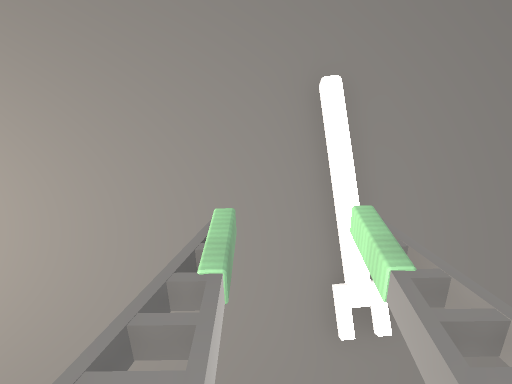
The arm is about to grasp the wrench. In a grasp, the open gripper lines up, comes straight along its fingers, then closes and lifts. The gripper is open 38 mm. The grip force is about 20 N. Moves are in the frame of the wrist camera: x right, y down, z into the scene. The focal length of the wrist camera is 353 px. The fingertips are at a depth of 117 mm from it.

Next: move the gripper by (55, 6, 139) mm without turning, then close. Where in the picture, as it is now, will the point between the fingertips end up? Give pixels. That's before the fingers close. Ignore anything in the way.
(348, 213)

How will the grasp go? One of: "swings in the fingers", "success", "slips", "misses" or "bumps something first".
success

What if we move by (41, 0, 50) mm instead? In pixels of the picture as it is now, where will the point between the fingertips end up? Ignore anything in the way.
(369, 212)

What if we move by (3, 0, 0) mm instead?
(302, 220)

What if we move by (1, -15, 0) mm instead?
(297, 176)

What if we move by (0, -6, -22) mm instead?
(301, 204)

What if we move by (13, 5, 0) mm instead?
(332, 235)

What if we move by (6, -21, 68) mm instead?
(291, 170)

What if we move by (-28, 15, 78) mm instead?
(227, 236)

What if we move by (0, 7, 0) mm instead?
(293, 241)
